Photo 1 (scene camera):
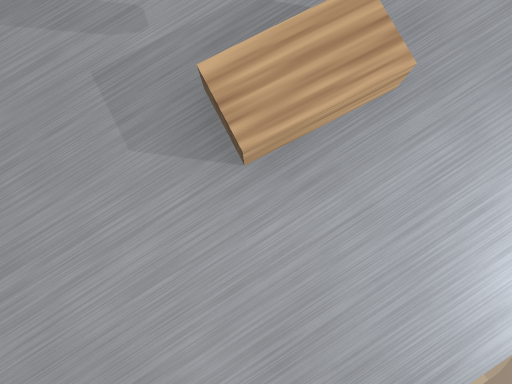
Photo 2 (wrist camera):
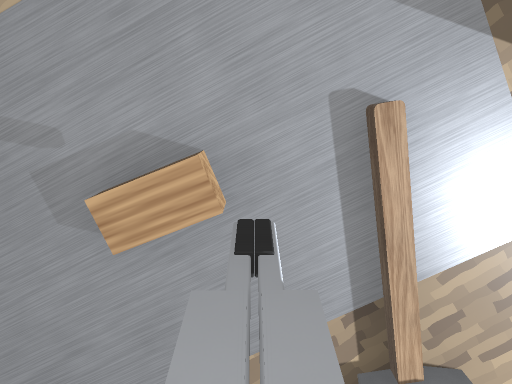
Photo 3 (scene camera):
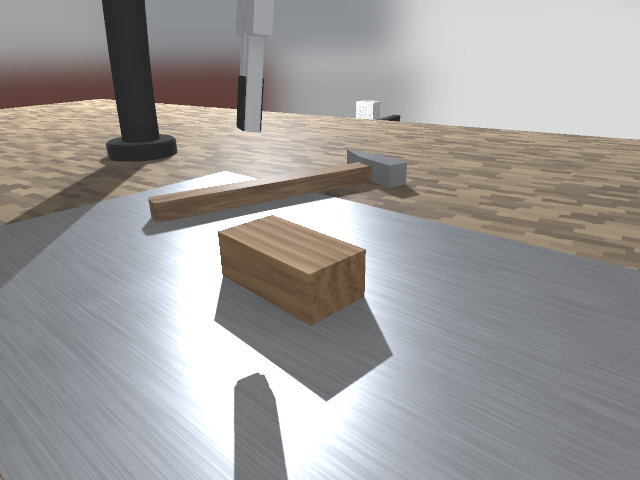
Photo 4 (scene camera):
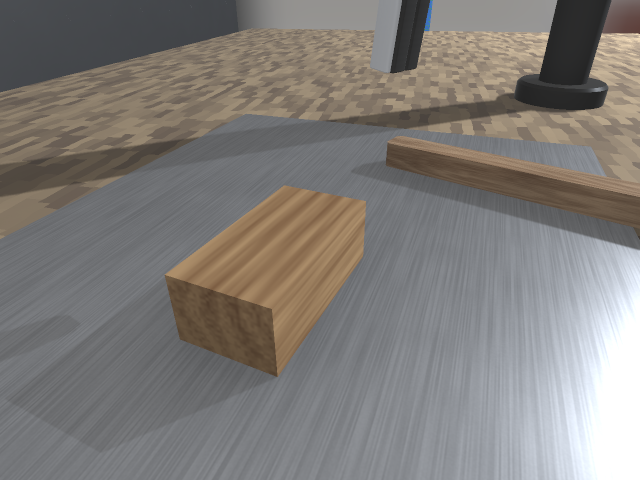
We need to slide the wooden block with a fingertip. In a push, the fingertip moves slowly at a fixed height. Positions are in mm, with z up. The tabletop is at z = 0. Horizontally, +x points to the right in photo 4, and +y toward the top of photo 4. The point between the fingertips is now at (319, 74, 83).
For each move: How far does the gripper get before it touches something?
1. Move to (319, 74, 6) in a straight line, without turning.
All the way
